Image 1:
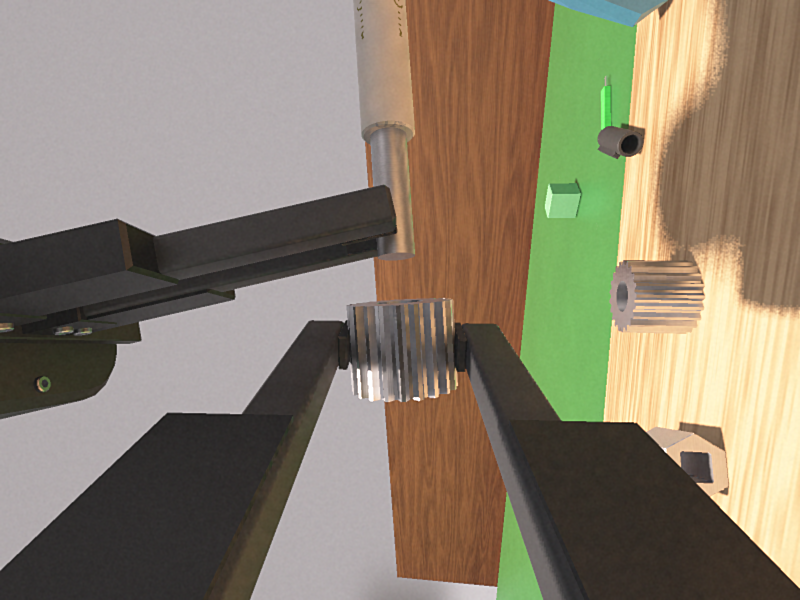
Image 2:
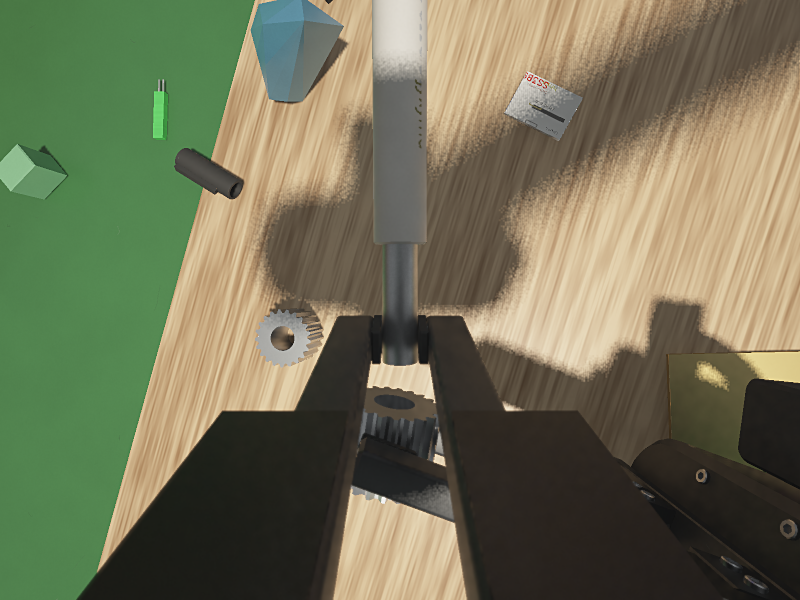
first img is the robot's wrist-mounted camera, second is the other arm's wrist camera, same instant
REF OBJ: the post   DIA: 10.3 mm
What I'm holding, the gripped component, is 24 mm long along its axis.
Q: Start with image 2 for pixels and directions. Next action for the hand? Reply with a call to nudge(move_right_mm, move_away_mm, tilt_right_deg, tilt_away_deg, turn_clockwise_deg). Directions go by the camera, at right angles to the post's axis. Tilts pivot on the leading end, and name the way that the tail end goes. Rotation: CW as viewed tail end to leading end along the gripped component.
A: nudge(1.7, -0.1, 9, 0, 0)

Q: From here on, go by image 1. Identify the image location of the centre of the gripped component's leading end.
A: [399, 301]

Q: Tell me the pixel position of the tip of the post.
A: [396, 256]

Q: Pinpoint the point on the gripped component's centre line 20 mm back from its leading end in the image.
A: [404, 373]

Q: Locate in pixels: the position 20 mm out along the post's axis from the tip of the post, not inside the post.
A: [401, 329]

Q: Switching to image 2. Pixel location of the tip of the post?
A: [400, 361]

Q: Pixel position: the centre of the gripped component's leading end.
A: [394, 401]

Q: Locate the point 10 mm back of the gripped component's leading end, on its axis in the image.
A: [389, 433]

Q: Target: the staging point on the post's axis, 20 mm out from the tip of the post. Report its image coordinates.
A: [400, 426]

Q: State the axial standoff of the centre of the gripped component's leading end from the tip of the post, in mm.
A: 12.4 mm

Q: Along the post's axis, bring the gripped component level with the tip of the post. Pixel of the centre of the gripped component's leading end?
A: [394, 361]

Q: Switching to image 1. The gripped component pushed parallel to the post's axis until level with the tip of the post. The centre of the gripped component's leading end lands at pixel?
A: [396, 257]
